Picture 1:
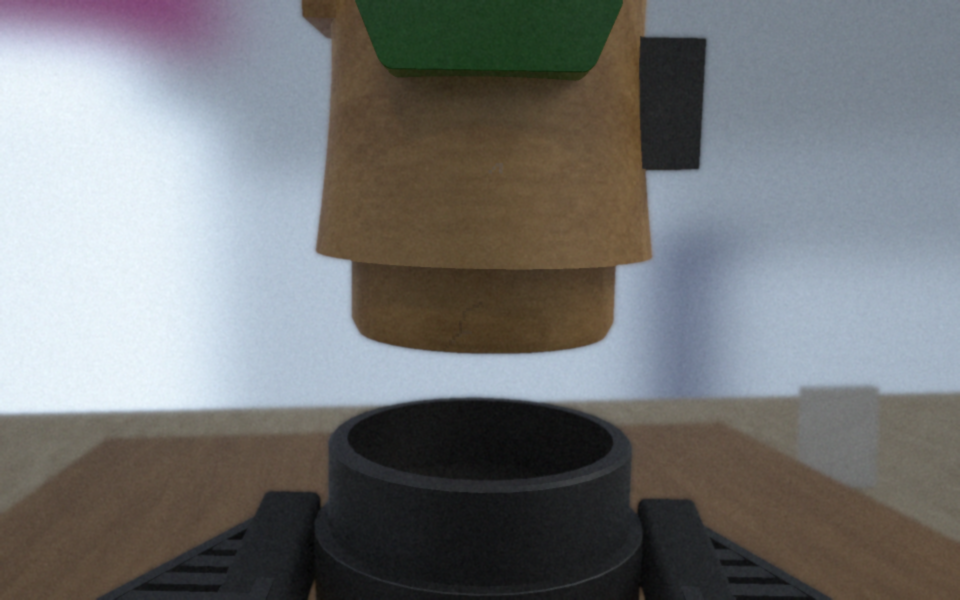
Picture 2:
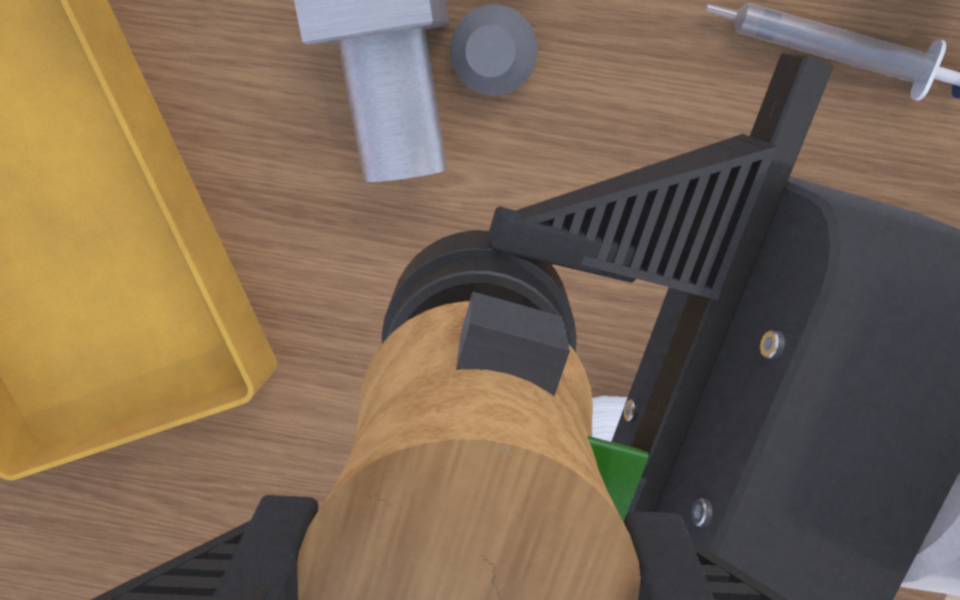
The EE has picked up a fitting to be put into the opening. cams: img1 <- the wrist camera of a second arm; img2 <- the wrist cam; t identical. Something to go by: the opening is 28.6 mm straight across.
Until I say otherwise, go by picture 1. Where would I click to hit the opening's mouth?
(480, 434)
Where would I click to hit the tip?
(482, 329)
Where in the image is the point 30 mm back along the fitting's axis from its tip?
(487, 38)
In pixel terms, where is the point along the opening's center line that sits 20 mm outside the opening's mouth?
(483, 250)
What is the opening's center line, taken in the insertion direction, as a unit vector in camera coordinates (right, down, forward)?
[-0.02, 0.99, 0.14]
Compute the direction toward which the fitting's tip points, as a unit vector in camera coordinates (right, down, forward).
[-0.02, 0.99, 0.14]
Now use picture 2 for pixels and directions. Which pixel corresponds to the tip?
(476, 389)
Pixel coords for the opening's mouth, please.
(478, 362)
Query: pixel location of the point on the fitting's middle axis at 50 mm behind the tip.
(468, 588)
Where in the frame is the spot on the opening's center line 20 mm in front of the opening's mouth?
(475, 412)
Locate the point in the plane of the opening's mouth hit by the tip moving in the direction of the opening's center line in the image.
(478, 362)
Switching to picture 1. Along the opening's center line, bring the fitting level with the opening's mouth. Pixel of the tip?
(480, 434)
